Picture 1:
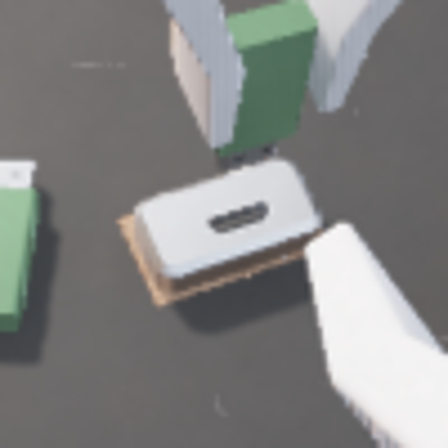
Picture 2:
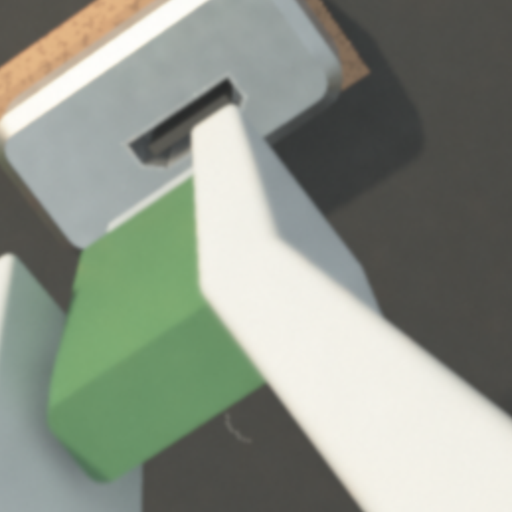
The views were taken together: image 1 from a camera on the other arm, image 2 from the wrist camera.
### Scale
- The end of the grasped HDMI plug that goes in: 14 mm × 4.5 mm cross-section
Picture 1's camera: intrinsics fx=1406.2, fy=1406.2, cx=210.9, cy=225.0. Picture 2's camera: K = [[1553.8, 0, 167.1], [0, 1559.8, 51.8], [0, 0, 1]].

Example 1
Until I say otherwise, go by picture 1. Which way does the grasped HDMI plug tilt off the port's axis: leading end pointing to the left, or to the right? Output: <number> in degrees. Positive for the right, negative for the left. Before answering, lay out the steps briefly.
Leading end at [246, 157]
30 mm back along its center line: [261, 69]
If it were straight, that would be at [255, 71]
The difference has a component of 6.5 px to the right
At about 5.2 px/mm, that's 6.5 / 5.2 = 1.2 mm
Its tail end leans asin(1.2 / 30) = 2° that way, so its leading end points to the left
Answer: -2

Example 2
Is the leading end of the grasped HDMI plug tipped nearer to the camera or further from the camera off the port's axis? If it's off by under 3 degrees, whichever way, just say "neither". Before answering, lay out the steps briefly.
If it were straight, the grasped HDMI plug would be seen about 34° from end-on
It's seen about 35° from end-on
Its tail end leans 35 - 34 = 1° further from the camera, so its leading end points nearer to the camera
Answer: neither

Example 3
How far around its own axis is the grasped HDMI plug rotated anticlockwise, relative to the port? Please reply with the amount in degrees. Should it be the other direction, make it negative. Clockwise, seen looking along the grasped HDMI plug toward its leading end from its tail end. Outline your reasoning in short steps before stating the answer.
Across its leading end, its midline runs from [215, 166] to [276, 148]
Matched to the port, that would run from [215, 166] to [276, 148]
So it's rolled about 0°
Answer: 0
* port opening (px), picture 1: [239, 218]
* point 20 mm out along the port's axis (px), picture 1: [244, 170]
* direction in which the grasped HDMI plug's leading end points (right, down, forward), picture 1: [-0.08, 0.53, 0.85]
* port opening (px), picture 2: [189, 127]
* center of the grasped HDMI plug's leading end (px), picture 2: [177, 202]
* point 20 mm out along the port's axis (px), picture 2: [179, 184]
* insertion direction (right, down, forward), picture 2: [0.07, -0.25, 0.97]
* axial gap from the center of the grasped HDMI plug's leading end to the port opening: 25.2 mm
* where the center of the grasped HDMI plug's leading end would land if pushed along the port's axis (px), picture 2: [191, 128]
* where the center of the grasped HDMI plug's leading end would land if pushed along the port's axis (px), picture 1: [240, 219]
